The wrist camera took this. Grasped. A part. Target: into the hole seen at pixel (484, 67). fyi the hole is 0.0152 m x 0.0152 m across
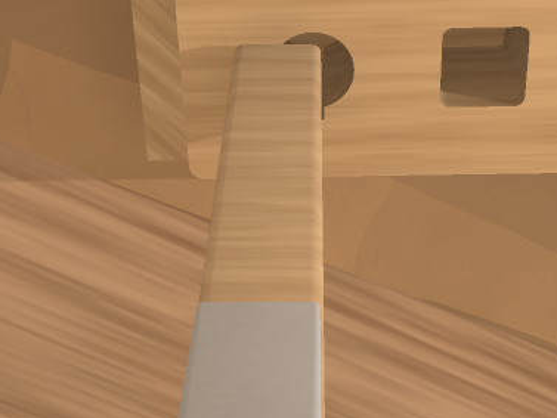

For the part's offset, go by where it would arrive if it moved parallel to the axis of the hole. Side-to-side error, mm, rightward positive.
-36.2 mm
